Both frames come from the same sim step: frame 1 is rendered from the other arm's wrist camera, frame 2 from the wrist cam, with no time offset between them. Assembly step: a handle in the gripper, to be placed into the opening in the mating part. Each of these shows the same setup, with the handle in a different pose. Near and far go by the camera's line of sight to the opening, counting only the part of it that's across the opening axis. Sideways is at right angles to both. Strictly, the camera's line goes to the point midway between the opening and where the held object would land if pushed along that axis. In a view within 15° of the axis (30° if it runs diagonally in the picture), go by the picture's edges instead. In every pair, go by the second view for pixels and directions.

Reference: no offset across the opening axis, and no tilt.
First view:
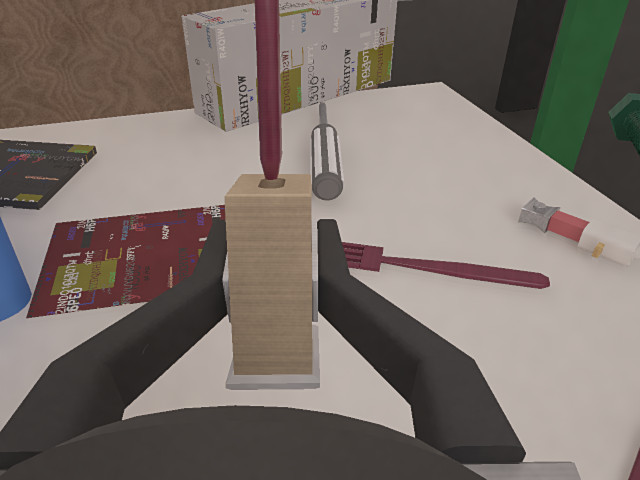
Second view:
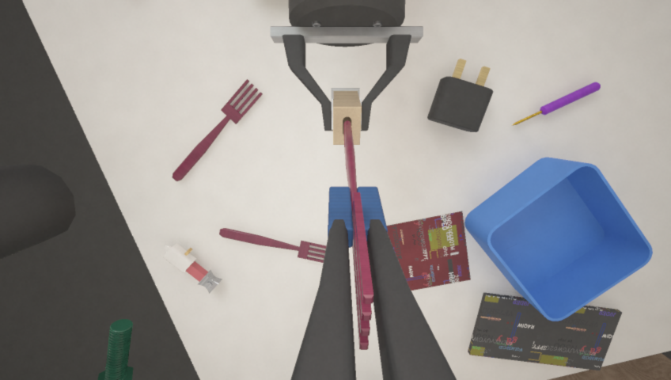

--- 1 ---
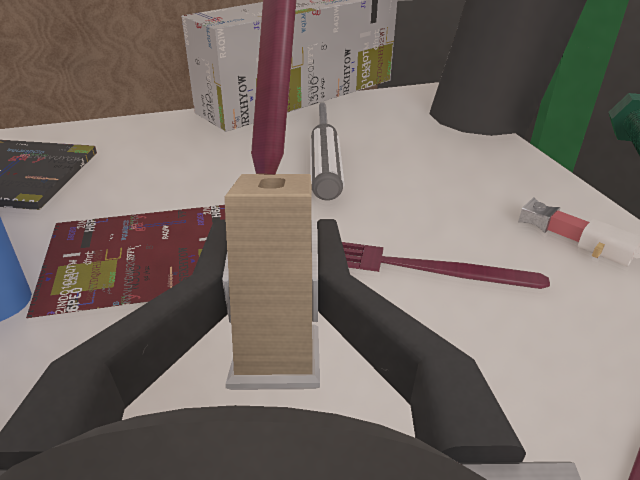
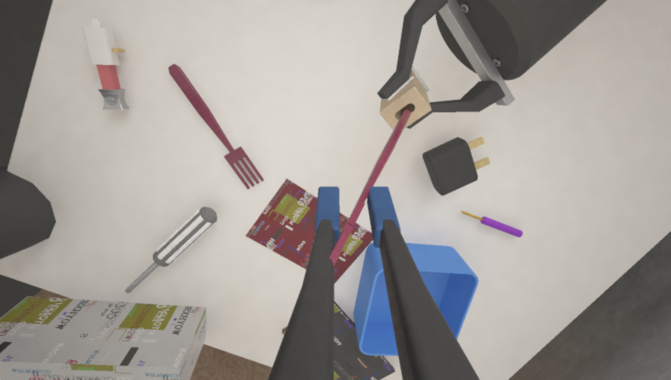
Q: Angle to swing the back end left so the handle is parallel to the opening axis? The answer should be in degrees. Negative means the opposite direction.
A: -13

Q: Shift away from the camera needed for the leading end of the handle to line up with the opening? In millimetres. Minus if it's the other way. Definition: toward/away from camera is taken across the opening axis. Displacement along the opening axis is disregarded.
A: -1.4

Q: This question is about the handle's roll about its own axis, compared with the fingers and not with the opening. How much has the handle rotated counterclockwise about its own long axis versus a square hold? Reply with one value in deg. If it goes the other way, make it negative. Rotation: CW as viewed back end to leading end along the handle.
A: -20

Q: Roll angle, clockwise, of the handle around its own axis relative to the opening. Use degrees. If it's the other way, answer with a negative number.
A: -27

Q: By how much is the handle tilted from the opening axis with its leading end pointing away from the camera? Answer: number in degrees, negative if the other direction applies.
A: -2
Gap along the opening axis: 1.6 mm

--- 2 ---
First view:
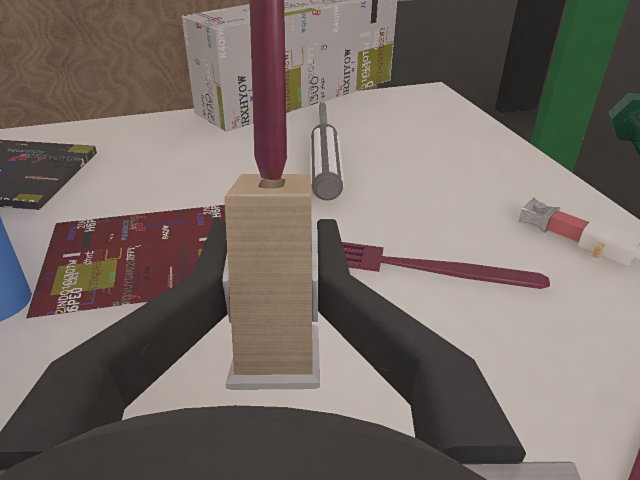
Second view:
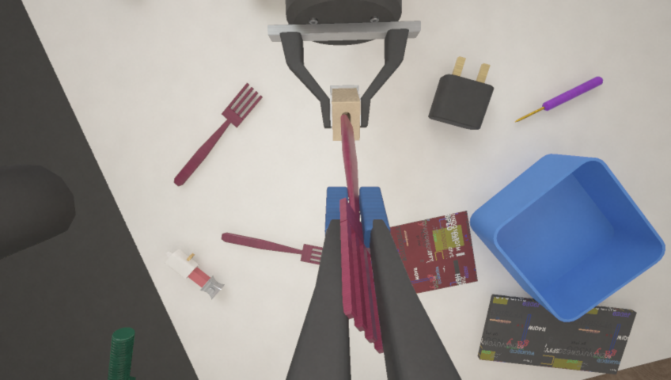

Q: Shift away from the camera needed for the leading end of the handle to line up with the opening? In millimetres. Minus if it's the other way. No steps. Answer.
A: 1.4

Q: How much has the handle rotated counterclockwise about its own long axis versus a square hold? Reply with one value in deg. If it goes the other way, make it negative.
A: 28

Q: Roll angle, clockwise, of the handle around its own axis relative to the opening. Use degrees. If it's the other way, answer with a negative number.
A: -26

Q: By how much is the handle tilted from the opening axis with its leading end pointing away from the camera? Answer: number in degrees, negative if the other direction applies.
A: -5
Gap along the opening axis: 1.1 mm

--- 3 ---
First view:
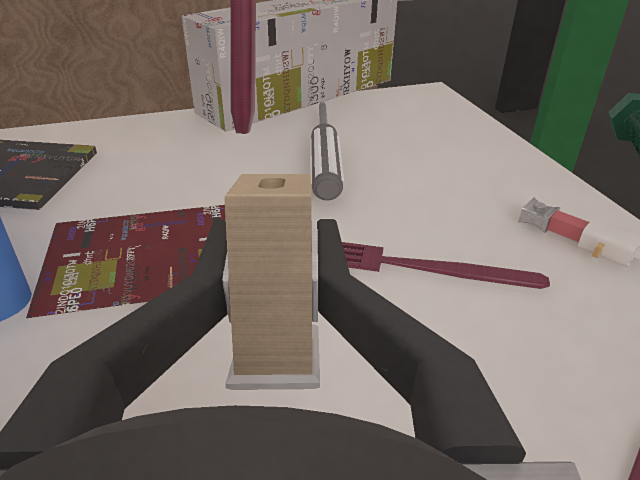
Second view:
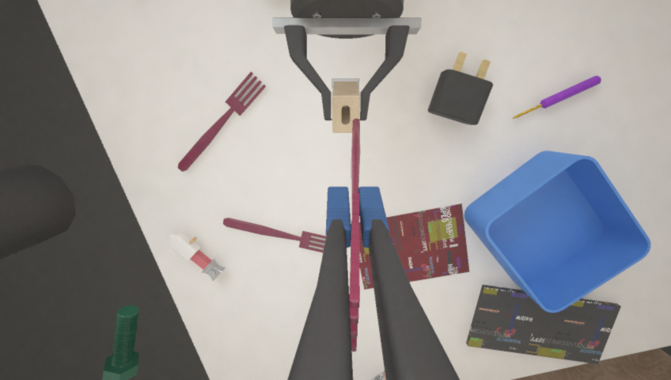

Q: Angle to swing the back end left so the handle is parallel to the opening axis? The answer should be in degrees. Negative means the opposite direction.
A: -3

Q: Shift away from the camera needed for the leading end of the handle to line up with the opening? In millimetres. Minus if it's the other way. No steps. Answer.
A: -2.8

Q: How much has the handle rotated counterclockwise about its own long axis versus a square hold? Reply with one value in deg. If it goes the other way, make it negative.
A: 0

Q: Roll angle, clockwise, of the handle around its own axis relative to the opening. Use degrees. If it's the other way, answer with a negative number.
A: 0

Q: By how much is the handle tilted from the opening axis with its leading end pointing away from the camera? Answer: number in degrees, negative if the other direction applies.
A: -1
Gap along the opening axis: 9.6 mm

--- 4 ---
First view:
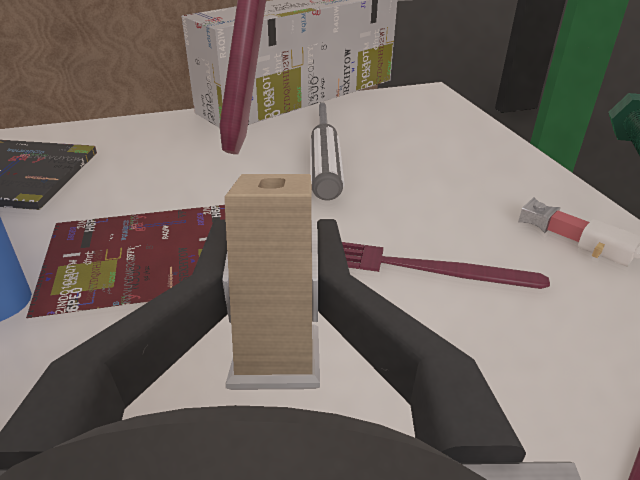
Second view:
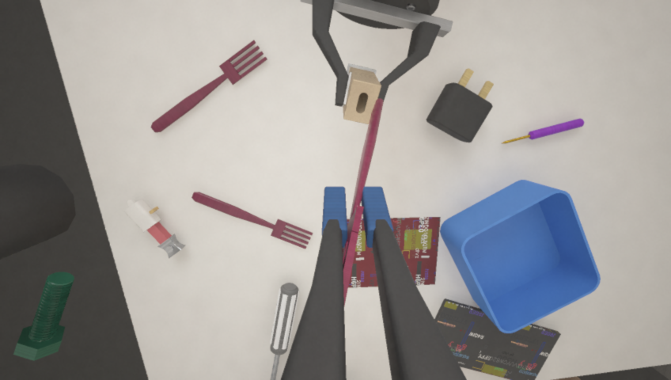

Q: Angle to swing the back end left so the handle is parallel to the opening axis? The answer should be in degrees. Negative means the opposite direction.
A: -15

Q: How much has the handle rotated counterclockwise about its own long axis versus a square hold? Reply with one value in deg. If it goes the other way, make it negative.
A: -14

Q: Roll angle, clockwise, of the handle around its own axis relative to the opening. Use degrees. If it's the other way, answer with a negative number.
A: 3

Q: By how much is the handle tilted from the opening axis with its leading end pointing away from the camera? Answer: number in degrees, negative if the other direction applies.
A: -7
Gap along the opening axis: 6.4 mm
